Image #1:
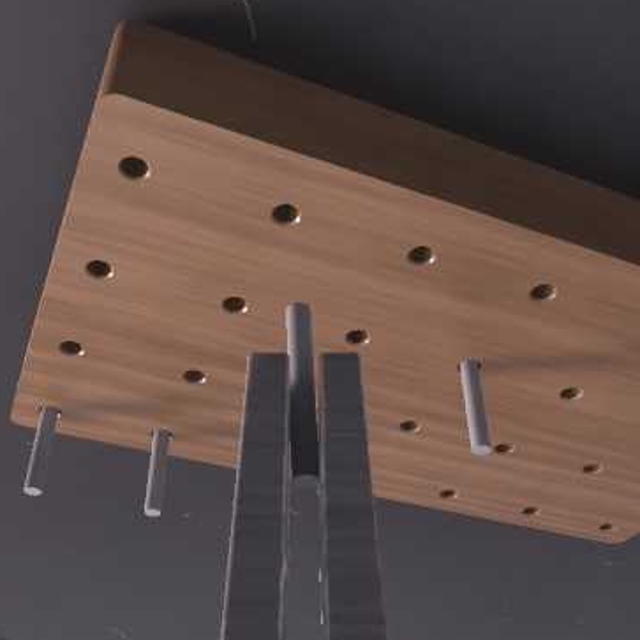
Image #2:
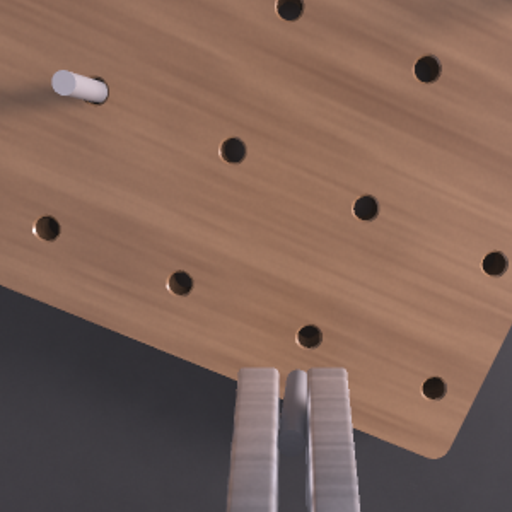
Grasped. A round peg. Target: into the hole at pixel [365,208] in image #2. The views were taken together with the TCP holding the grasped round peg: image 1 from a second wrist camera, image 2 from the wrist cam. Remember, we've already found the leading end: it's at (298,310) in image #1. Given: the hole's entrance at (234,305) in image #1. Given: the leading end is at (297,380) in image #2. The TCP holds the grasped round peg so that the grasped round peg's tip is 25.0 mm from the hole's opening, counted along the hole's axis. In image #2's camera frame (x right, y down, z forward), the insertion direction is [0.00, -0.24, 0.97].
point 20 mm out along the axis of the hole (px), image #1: (229,382)
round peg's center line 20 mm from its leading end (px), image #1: (302,410)
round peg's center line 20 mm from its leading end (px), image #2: (293,416)
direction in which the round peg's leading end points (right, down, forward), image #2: [0.04, -0.24, 0.97]
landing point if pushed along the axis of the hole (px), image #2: (297,347)
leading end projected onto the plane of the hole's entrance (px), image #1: (299,206)
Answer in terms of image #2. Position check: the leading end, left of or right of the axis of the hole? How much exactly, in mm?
13.9 mm left
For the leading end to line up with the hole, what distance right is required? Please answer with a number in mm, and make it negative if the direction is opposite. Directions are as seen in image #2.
13.9
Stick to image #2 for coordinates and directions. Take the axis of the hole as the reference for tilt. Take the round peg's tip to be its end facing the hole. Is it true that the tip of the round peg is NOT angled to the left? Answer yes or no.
yes
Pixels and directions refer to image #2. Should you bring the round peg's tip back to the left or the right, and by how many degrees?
The left, 2°
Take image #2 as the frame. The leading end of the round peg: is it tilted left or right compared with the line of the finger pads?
right
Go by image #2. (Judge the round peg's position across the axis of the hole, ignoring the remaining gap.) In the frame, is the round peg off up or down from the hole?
down
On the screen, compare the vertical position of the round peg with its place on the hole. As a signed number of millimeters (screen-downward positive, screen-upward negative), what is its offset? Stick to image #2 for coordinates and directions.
+28.9 mm
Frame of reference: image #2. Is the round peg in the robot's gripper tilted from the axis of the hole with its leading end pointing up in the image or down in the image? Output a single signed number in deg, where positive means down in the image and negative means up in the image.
0
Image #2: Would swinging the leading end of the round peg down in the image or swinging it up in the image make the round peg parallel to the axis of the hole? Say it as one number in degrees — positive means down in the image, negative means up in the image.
0
